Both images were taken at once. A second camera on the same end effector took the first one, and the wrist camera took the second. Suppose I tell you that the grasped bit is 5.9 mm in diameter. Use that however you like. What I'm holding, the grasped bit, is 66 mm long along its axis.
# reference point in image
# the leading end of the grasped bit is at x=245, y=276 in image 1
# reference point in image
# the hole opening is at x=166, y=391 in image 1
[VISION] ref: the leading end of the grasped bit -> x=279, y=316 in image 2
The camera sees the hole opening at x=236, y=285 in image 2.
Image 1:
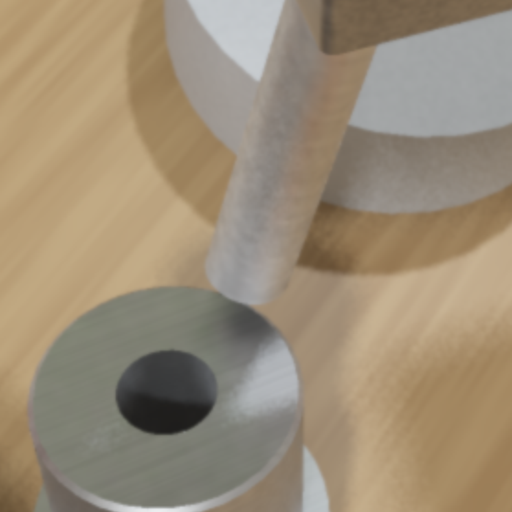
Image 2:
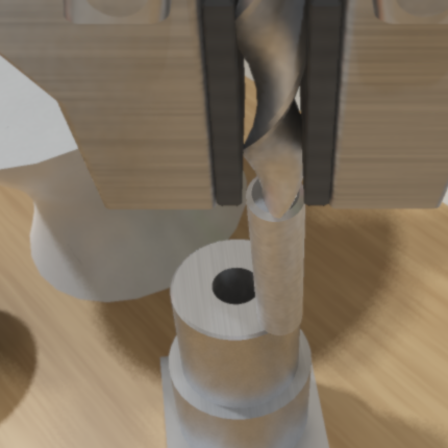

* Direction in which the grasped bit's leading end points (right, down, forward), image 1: [-0.29, 0.65, 0.70]
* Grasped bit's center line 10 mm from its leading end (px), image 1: x=278, y=178
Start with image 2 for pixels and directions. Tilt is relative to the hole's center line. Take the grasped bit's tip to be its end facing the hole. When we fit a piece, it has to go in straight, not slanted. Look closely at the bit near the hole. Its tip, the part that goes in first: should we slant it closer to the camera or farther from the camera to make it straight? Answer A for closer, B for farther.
A
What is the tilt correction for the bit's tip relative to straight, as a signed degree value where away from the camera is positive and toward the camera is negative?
-14°
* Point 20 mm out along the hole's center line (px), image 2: x=229, y=176
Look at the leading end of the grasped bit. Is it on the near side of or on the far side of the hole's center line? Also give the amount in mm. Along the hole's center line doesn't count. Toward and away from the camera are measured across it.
7 mm to the near side
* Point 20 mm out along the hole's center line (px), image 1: x=142, y=197
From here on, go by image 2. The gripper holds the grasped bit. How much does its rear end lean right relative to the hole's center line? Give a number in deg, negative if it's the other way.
-2
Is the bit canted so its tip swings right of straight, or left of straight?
Right
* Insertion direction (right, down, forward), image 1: [-0.06, 0.63, 0.77]
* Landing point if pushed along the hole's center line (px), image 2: x=279, y=327
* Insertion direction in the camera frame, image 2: [-0.01, 0.56, 0.83]
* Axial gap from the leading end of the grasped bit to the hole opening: 2 mm
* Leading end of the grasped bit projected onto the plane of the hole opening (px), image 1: x=246, y=296
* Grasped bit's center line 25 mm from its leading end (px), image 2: x=276, y=216
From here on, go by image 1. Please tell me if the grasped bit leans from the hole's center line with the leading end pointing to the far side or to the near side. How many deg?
2° to the near side
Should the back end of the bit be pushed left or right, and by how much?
Left, 14°
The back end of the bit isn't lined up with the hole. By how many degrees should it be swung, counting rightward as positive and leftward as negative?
-14°
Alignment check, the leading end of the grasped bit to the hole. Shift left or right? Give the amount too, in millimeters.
6 mm left
